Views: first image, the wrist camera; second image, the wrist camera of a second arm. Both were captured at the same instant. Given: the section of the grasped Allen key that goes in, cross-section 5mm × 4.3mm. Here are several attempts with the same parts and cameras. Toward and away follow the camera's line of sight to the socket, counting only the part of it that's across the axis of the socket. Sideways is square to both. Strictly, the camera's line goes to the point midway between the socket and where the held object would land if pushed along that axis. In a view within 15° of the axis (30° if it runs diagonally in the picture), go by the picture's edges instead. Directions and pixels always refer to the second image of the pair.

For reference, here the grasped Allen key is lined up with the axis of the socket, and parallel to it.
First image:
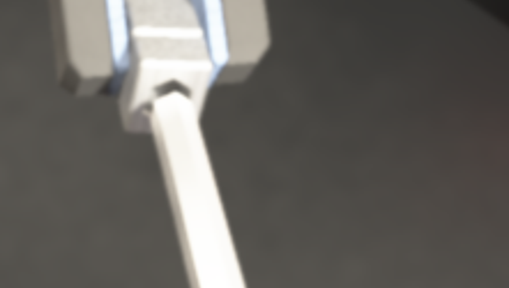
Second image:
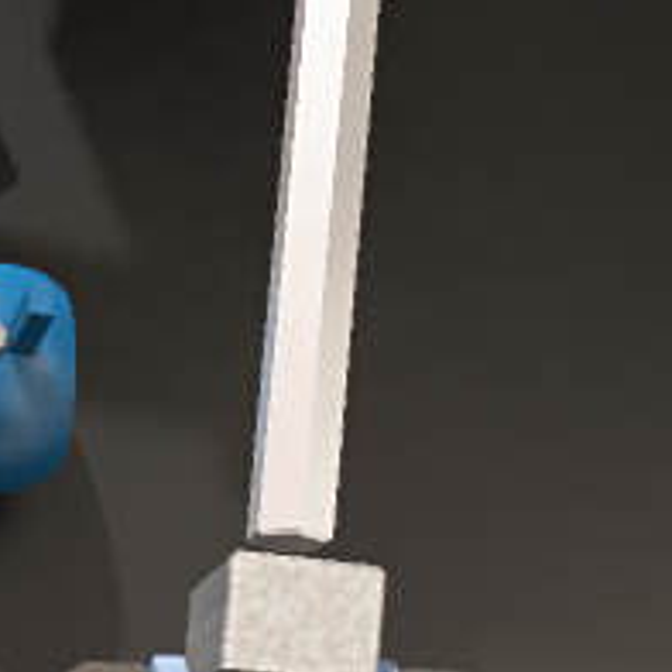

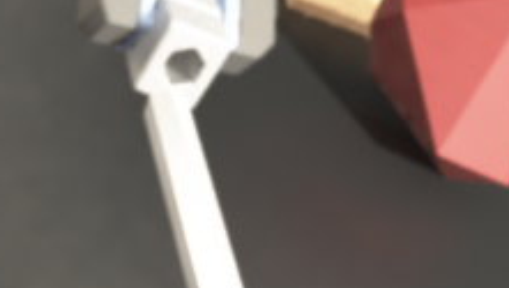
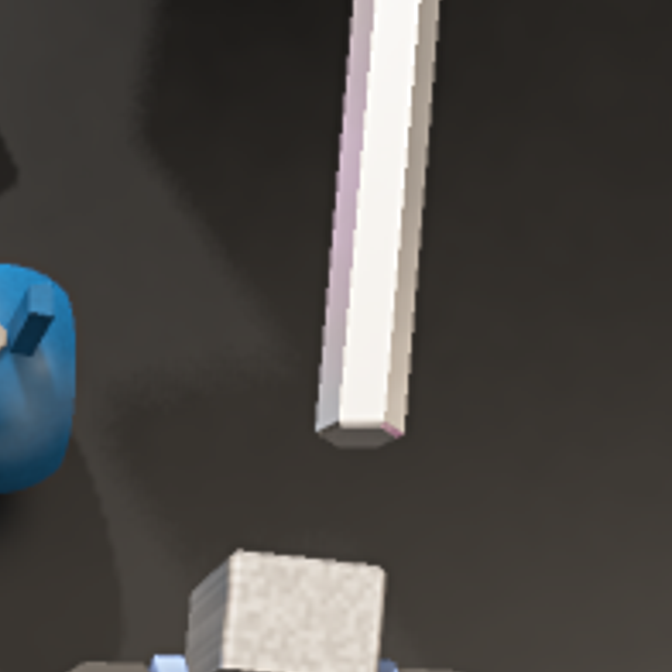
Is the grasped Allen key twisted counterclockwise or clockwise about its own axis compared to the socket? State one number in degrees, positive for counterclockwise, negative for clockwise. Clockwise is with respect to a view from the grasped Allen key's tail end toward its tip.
+14.5
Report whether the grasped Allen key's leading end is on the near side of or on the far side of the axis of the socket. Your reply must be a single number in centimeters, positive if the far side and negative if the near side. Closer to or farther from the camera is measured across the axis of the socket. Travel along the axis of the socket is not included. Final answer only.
+0.19
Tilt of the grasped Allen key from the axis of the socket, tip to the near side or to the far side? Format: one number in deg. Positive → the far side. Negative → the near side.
0.0

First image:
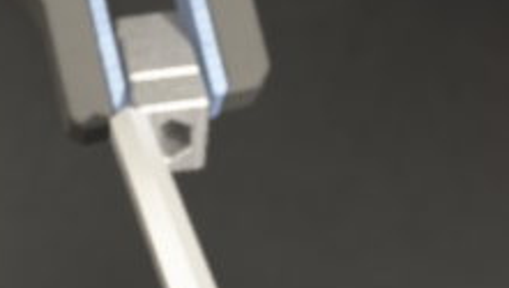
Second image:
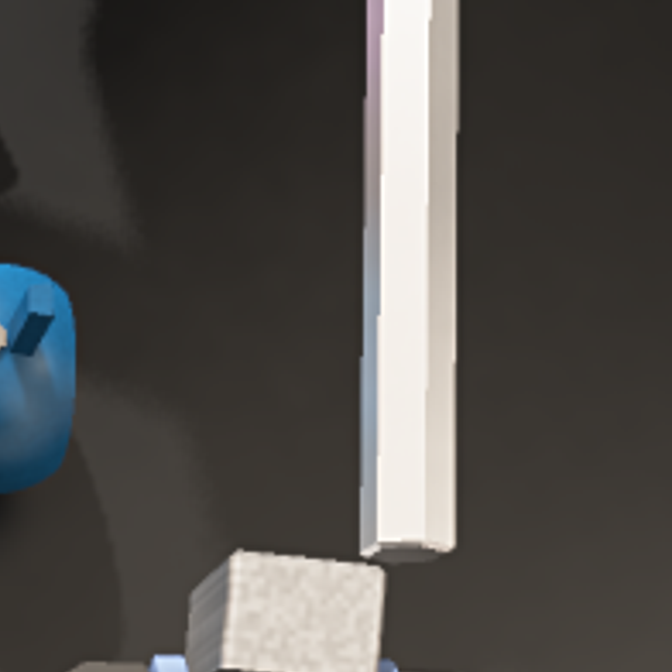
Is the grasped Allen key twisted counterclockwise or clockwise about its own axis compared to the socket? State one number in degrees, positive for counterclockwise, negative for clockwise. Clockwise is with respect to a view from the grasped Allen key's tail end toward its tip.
+2.3
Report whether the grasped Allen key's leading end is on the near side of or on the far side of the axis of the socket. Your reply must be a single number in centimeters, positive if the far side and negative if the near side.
-0.20
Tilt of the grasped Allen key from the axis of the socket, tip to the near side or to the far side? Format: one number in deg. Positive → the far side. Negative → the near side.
+2.2

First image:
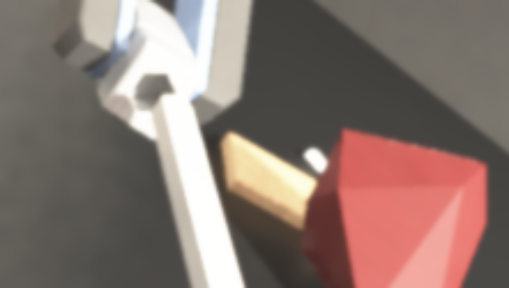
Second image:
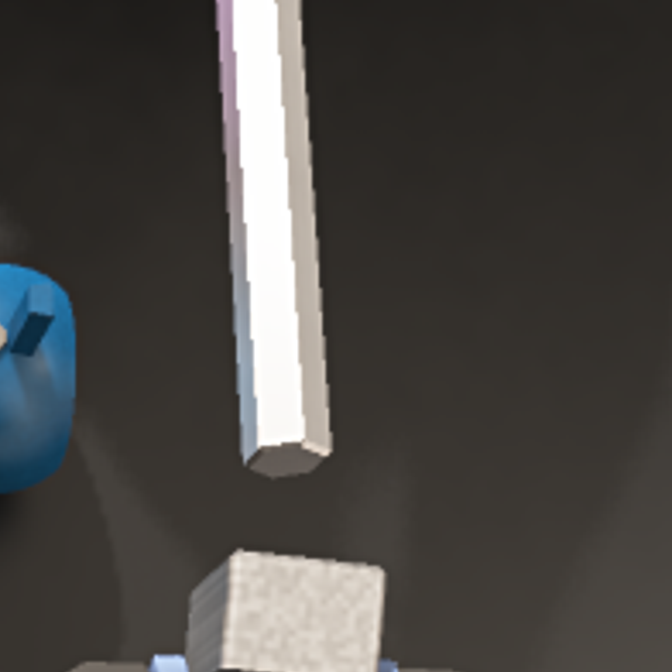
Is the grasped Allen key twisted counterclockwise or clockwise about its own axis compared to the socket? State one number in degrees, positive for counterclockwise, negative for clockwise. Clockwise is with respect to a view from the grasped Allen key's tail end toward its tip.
+5.6
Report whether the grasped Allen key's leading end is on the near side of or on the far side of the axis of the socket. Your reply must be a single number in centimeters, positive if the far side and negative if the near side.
-0.12
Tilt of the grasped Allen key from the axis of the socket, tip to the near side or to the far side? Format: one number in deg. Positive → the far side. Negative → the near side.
-6.0

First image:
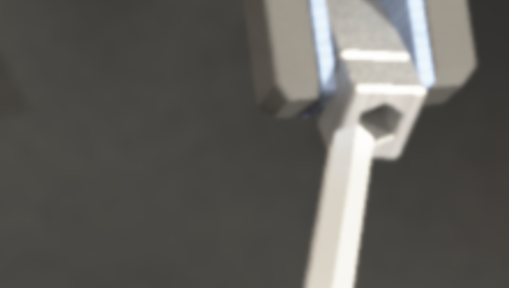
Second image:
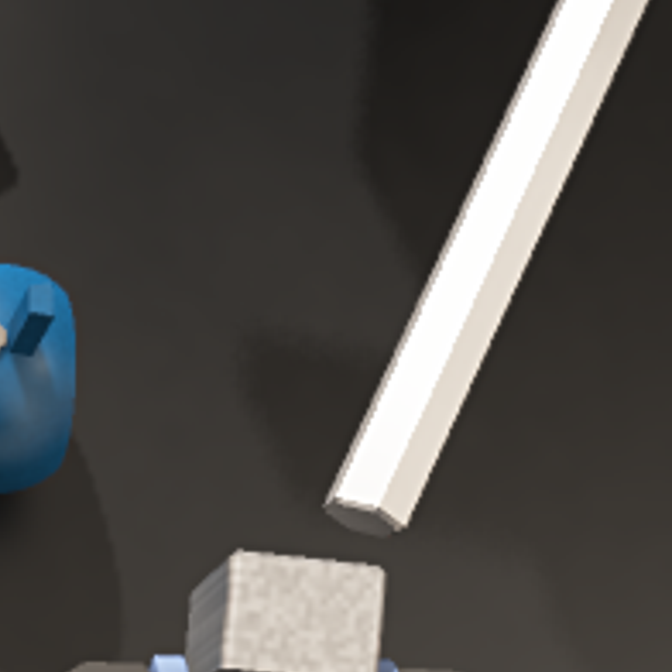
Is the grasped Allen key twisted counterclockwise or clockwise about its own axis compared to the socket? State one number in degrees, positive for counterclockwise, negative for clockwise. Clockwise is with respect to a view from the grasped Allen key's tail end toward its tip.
0.0

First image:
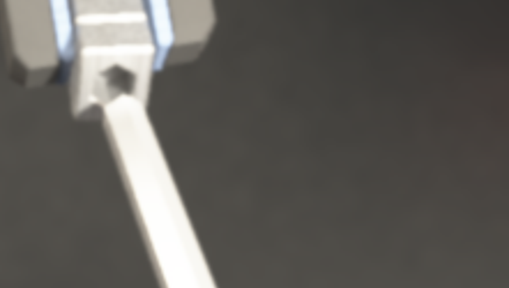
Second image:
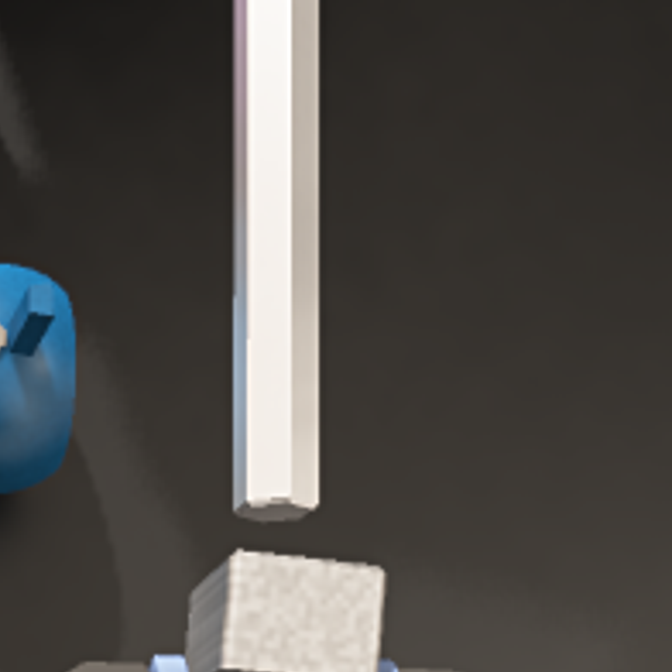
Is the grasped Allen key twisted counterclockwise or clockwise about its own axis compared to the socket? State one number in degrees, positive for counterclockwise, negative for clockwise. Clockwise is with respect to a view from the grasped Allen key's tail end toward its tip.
+3.7
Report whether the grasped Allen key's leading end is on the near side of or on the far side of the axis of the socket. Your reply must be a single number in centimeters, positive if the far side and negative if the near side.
+0.09
